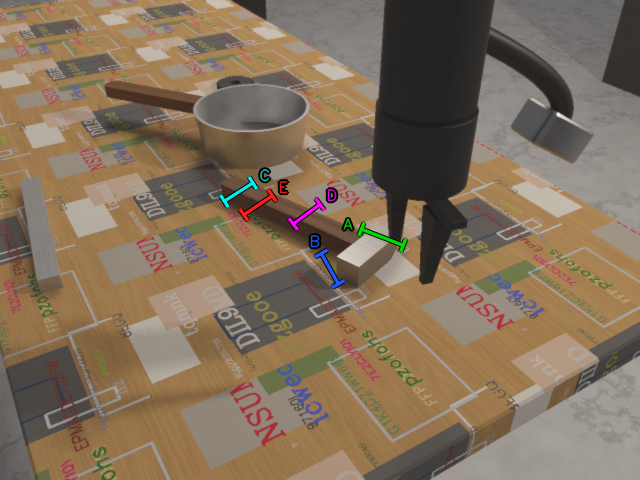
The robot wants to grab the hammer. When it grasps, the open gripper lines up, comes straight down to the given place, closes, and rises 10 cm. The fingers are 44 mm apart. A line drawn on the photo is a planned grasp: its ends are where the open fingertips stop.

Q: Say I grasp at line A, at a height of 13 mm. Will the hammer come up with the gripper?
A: Yes
